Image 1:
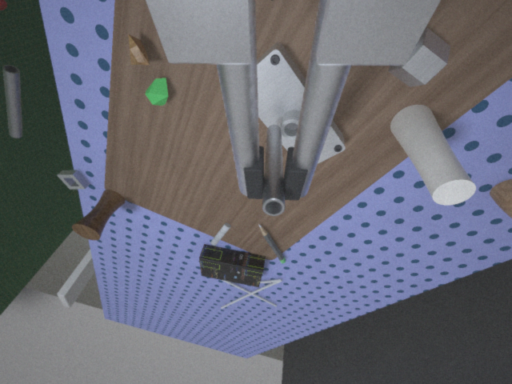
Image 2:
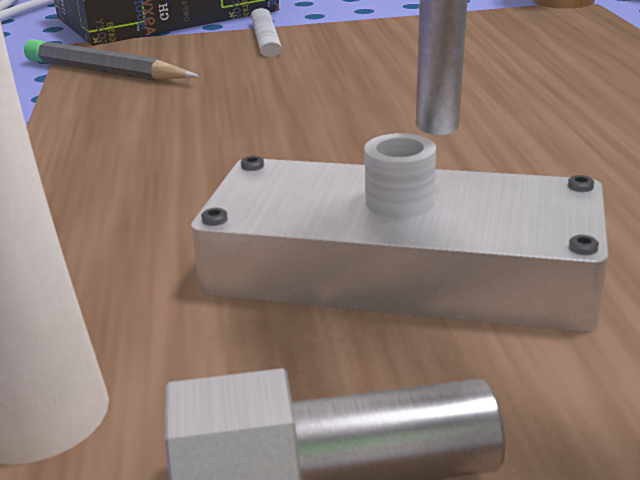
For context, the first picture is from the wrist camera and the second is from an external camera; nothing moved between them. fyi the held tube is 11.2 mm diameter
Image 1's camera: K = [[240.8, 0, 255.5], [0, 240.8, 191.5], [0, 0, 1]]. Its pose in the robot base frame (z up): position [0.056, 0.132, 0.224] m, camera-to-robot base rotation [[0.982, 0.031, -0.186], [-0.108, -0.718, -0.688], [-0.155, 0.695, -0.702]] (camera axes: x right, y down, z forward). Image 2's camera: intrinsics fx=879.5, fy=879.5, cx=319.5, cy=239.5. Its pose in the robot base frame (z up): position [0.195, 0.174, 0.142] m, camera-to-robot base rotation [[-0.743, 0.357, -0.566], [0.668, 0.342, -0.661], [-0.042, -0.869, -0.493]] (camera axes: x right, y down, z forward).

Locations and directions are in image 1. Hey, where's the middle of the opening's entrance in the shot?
(291, 129)

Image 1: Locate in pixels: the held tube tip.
(274, 131)

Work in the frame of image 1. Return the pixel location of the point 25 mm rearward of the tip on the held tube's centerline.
(274, 145)

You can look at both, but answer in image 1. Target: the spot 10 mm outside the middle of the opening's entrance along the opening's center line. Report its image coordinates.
(291, 136)

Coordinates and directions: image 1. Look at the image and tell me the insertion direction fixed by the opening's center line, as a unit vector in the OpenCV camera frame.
[0.16, -0.70, 0.70]

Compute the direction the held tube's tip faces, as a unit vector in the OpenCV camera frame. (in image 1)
[0.06, -0.60, 0.79]

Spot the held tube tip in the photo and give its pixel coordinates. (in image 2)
(437, 123)

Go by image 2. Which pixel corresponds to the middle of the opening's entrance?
(400, 147)

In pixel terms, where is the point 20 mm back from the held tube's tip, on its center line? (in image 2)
(440, 52)

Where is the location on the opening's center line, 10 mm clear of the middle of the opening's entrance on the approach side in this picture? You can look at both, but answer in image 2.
(400, 109)

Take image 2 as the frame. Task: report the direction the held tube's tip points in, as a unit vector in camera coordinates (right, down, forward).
[0.04, 0.78, 0.62]

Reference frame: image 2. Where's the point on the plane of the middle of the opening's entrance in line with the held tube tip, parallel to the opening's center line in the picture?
(437, 131)

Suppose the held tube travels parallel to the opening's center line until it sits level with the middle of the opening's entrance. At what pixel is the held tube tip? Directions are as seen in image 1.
(274, 129)

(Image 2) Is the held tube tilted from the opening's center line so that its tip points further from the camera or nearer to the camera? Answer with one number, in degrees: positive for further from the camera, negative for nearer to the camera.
9

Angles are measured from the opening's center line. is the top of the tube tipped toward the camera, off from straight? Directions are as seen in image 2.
yes

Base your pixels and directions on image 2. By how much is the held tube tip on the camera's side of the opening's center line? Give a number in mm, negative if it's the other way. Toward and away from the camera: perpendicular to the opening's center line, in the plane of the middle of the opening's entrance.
-10.0

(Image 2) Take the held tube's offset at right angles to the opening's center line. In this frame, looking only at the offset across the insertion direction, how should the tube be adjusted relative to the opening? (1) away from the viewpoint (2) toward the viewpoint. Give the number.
2

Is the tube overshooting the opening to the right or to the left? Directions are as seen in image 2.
right

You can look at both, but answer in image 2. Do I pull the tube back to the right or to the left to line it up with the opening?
left
